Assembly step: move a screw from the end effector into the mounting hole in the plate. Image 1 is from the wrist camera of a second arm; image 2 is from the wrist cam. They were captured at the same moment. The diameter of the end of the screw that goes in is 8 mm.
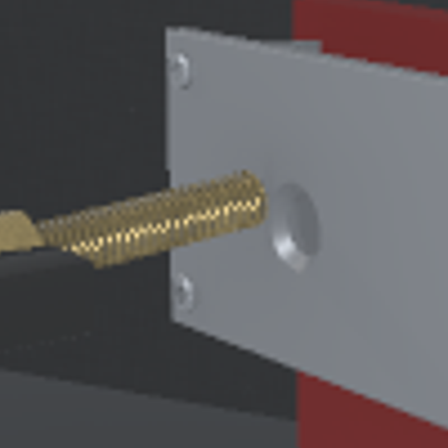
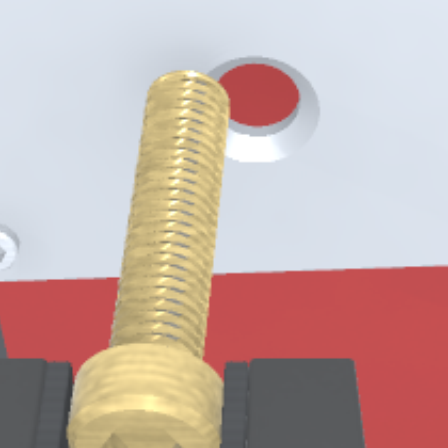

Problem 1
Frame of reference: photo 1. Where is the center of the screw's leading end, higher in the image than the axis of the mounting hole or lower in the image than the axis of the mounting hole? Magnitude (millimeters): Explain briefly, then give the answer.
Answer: Leading end at x=253, y=197, mounting hole at x=294, y=226
Gap along the axis ≈ 2.7 mm
Pushed straight in, it lands at x=270, y=195
Its miss has a component of 34.3 px up in the image
Scale that way ≈ 7.28 px/mm
Offset = 34.3 / 7.28 = 4.7 mm
=> Higher, 4.7 mm
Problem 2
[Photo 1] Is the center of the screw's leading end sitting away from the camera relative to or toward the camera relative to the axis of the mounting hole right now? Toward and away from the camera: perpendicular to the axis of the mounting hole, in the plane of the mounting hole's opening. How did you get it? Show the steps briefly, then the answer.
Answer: Photo 1: leading end at x=253, y=197, mounting hole at x=294, y=226
Photo 2: leading end at x=188, y=100, mounting hole at x=255, y=110
Let g be the gap along the axis, d the offset away from photo 1's camera, and s the offset downward in photo 1
s ≈ -4.7 mm
In photo 1 it looks 5.0 mm out along the axis: 0.83 g + 0.55 d = 5.0
In photo 2 it looks -6.3 mm across the axis (right is positive): -0.94 d + 0.35 s = -6.3
Solving: g = 2.7 mm, d = 5.0 mm
=> Away
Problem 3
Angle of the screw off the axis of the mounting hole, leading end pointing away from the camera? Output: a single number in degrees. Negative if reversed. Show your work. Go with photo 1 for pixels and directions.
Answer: If it were straight, the screw would be seen about 57° from end-on
It's seen about 61° from end-on
Its rear end leans 61 - 57 = 4° away from the camera, so its leading end points toward the camera
=> -4
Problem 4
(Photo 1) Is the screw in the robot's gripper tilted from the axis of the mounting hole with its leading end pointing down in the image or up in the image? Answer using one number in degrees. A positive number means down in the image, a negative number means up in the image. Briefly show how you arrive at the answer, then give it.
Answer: Leading end at x=253, y=197
20 mm back along its center line: x=127, y=230
If it were straight, that would be at x=129, y=215
The difference has a component of 13.7 px down in the image
At about 7.47 px/mm, that's 13.7 / 7.47 = 1.8 mm
Its rear end leans asin(1.8 / 20) = 5° that way, so its leading end points up in the image
=> -5
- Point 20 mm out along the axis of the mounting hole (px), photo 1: x=170, y=245
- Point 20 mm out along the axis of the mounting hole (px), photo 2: x=249, y=245
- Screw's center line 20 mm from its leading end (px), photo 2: x=168, y=256
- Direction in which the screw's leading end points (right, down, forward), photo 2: [0.04, -0.79, 0.62]
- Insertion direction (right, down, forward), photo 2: [0.00, -0.71, 0.70]
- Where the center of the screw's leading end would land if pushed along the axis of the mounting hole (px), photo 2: x=190, y=83
